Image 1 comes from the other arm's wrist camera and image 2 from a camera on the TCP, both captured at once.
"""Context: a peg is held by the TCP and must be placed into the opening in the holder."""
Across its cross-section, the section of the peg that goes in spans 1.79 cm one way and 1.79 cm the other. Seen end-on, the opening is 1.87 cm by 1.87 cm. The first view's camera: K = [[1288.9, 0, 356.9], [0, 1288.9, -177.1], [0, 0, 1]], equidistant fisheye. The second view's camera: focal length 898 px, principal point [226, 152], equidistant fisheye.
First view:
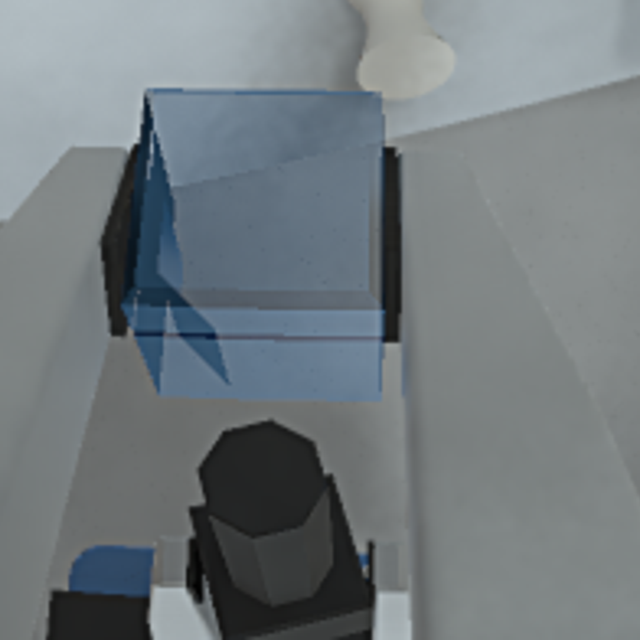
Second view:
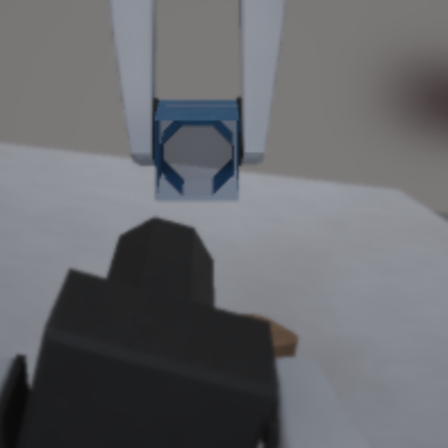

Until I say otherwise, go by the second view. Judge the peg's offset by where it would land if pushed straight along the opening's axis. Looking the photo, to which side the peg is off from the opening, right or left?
Left
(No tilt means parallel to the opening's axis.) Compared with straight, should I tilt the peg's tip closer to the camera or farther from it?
Closer to the camera.
